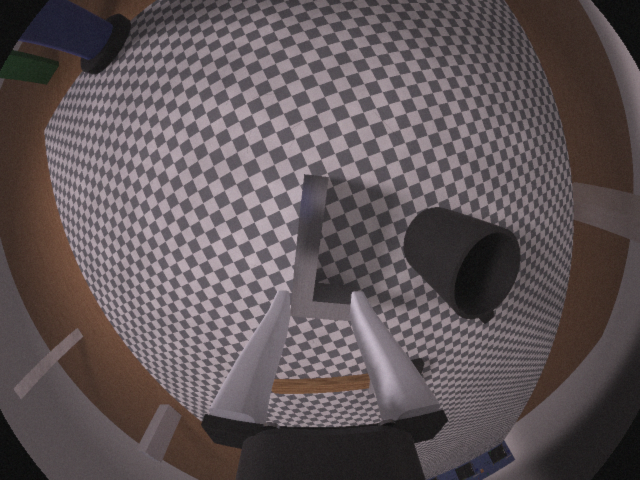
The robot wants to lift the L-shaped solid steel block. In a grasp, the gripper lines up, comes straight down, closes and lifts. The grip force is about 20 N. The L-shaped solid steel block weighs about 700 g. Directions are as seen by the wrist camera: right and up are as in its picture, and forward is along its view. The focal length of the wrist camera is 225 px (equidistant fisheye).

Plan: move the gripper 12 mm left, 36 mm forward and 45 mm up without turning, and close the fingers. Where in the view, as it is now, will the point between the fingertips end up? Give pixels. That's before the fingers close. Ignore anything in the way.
(305, 238)

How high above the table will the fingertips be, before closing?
13 mm

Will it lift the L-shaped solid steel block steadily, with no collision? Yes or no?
Yes

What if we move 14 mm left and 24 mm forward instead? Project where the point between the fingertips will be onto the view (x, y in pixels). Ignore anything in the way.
(302, 296)

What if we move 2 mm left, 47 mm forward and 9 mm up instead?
(317, 280)

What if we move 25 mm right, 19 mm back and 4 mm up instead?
(361, 306)

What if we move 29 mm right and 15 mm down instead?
(361, 324)
